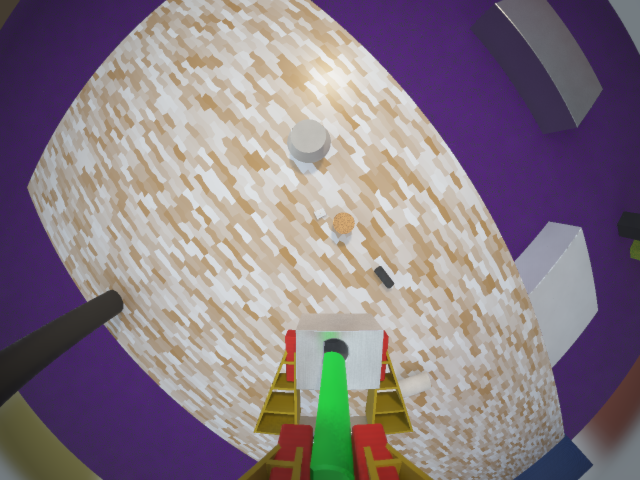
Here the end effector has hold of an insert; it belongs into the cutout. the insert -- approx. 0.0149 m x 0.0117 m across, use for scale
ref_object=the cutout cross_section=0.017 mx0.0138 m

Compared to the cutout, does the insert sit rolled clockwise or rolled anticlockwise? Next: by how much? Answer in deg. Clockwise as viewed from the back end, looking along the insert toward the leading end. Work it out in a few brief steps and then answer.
Across its leading end, its midline runs from (322, 363) to (340, 363)
Matched to the cutout, that would run from (322, 363) to (340, 363)
So it's rolled about 0°
Final answer: 0 deg

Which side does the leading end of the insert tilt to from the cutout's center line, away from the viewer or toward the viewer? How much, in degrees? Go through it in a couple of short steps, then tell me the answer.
If it were straight, the insert would be seen about 24° from end-on
It's seen about 24° from end-on
Its back end leans 24 - 24 = 0°
Final answer: 0 deg

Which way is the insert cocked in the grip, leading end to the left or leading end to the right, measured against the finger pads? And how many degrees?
right, 2 deg

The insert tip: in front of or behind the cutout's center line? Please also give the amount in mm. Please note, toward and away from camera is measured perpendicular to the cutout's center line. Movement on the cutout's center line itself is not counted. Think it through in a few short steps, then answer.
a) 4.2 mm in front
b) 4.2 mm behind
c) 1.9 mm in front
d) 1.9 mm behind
Leading end at (331, 363), cutout at (333, 353)
Gap along the axis ≈ 4.9 mm
Pushed straight in, it lands at (331, 359)
Its miss has a component of 6.6 px away from the viewer
Scale that way ≈ 1.59 px/mm
Offset = 6.6 / 1.59 = 4.2 mm
Final answer: b

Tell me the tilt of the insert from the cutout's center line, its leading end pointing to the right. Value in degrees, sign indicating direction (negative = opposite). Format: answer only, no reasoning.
2
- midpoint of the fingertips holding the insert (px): (331, 440)
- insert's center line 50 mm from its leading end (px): (329, 413)
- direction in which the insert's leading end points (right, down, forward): [0.06, 0.05, 1.00]
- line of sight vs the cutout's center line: 22 deg
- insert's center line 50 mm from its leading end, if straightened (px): (335, 413)
